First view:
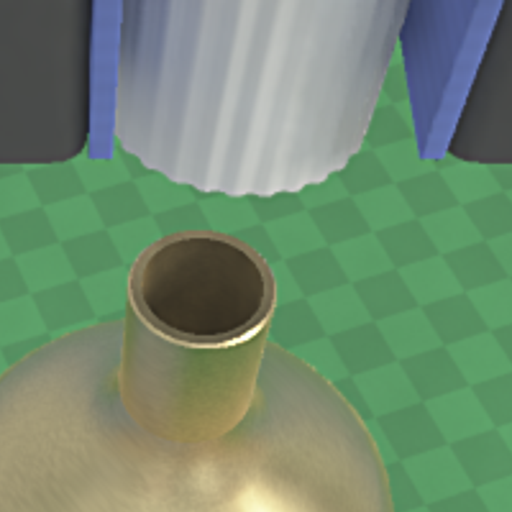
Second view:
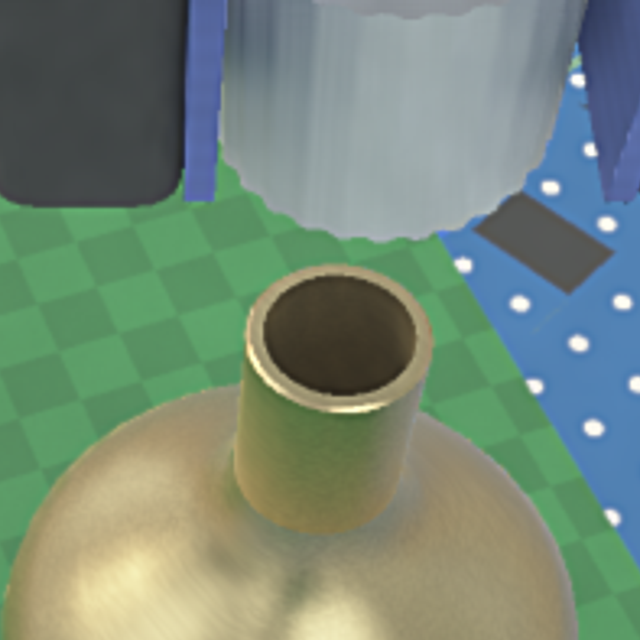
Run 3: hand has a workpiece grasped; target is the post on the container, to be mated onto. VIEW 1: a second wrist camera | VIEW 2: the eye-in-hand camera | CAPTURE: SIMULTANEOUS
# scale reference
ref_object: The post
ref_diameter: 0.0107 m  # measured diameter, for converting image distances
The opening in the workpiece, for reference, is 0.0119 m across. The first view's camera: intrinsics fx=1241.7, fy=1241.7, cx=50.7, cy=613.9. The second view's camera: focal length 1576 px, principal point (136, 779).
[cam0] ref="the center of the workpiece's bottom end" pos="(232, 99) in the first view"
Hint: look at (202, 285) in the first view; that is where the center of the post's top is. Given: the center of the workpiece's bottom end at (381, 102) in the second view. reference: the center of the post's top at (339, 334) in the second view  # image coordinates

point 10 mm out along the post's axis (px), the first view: (219, 182)
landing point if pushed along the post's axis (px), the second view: (340, 337)
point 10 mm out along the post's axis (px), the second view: (362, 201)
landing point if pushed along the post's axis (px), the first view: (202, 283)

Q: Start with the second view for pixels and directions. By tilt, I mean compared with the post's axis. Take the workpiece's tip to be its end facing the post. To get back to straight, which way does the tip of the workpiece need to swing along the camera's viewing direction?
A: Toward the camera
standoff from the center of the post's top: 16 mm
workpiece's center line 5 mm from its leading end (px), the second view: (391, 17)
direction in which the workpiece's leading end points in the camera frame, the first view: [-0.05, 0.48, 0.87]

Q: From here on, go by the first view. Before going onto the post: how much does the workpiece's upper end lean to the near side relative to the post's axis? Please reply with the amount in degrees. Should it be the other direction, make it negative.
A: -5

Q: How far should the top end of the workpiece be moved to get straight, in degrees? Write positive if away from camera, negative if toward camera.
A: -5°
